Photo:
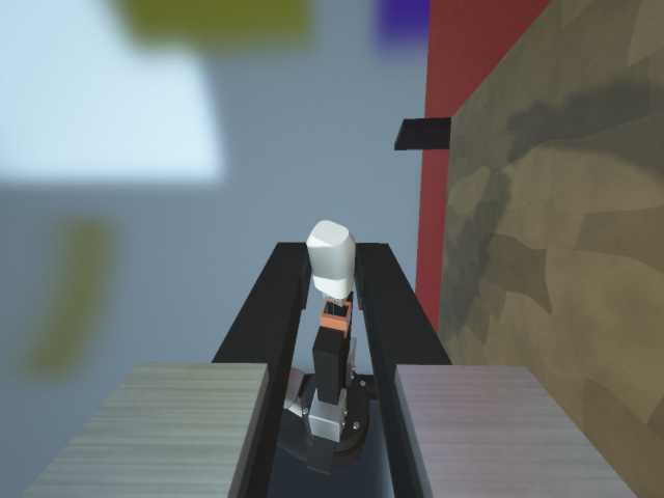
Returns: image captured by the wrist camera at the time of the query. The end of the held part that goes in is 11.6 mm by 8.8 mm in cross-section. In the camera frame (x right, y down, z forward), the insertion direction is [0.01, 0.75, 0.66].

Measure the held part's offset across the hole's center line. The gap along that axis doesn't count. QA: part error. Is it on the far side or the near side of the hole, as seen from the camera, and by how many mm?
Near side, 1 mm
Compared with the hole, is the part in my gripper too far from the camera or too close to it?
It's too close to the camera.
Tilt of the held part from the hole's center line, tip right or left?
right
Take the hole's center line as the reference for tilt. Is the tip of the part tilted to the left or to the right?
The tip is tilted to the right.
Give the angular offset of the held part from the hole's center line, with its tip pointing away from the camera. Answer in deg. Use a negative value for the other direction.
12.1
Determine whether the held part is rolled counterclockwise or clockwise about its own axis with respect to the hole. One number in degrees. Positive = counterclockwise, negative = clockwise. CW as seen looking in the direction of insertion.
-16.6
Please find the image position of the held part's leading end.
(335, 297)
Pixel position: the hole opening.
(336, 309)
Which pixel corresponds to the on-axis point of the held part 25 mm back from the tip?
(333, 272)
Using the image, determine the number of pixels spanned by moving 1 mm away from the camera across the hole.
1.5
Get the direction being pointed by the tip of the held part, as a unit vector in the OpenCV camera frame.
[0.05, 0.60, 0.80]
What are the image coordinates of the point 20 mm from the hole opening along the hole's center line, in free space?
(336, 286)
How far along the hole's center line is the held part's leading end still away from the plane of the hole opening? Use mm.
12 mm
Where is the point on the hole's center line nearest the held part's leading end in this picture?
(336, 295)
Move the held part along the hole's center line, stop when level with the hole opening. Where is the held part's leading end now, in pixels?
(335, 311)
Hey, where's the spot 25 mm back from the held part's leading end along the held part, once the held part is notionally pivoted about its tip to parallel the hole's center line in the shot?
(335, 263)
